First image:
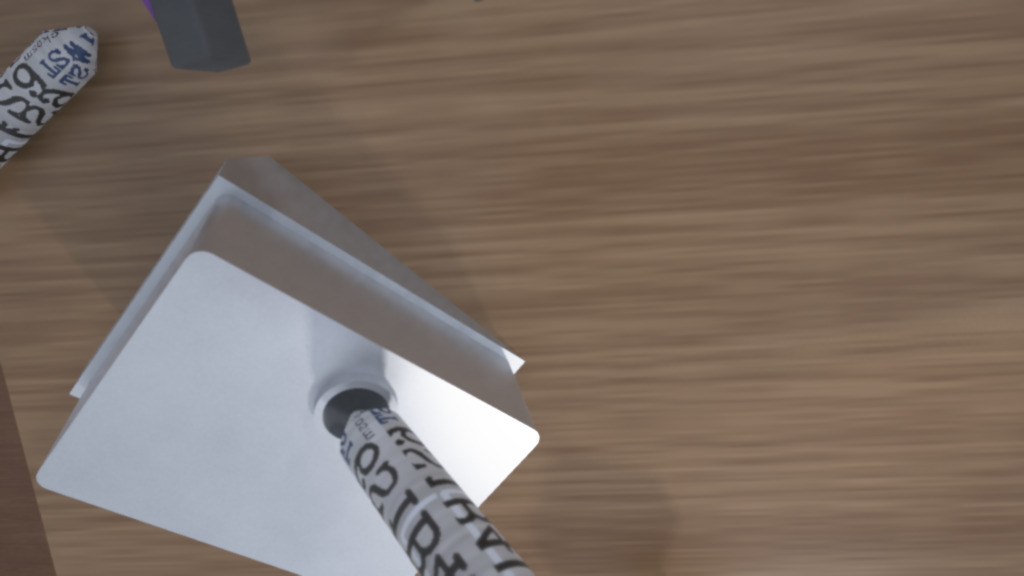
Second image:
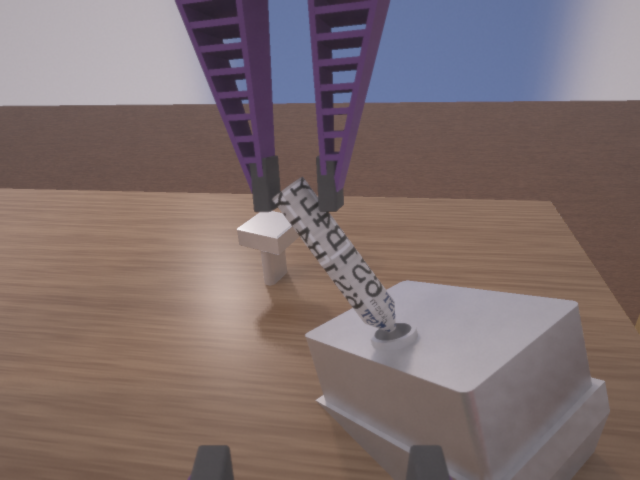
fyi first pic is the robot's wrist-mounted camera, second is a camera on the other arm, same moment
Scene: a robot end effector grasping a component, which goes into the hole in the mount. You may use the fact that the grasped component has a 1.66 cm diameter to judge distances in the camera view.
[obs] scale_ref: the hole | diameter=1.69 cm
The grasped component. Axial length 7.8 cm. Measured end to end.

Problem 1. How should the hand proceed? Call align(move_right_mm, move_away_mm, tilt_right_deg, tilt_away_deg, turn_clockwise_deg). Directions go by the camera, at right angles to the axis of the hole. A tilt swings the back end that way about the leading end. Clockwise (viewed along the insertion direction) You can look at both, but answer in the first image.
align(0.0, 0.0, -21, 3, 0)
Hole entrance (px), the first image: (356, 415)
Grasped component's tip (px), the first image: (356, 417)
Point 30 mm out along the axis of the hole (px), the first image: (359, 501)
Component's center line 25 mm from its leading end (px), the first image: (400, 474)
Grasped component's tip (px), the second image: (392, 329)
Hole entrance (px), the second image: (392, 331)
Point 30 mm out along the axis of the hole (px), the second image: (376, 268)
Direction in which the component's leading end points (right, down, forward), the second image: [0.59, 0.80, 0.08]
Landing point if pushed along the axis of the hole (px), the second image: (392, 331)
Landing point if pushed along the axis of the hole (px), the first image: (356, 415)

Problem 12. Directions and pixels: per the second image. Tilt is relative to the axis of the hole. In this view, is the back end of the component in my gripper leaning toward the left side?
Yes

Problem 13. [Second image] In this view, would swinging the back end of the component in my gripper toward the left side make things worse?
Yes

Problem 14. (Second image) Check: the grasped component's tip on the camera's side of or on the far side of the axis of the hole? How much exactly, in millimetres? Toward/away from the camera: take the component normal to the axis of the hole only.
0.0 mm

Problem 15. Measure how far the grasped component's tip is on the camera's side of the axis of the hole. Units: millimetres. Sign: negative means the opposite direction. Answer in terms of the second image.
0.0
